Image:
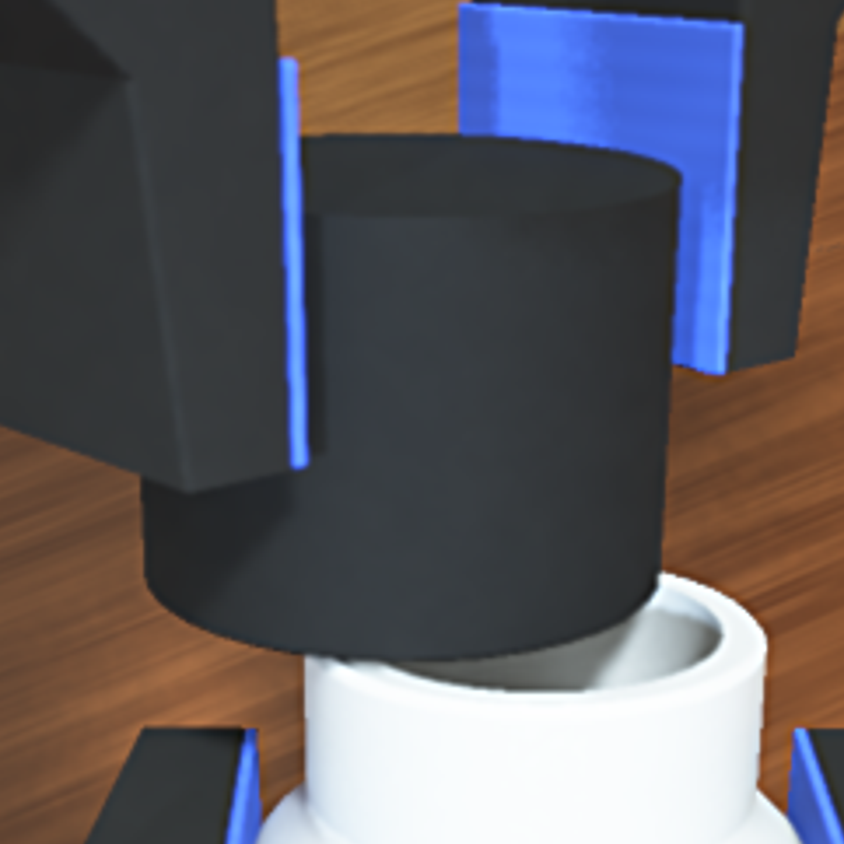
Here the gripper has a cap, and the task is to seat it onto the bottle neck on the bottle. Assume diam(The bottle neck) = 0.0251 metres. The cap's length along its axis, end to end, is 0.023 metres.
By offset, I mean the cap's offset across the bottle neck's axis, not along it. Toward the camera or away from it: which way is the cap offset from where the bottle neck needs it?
Away

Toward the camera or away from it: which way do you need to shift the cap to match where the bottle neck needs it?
Toward

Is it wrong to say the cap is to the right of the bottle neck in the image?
Yes

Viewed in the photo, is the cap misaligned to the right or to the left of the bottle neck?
Left
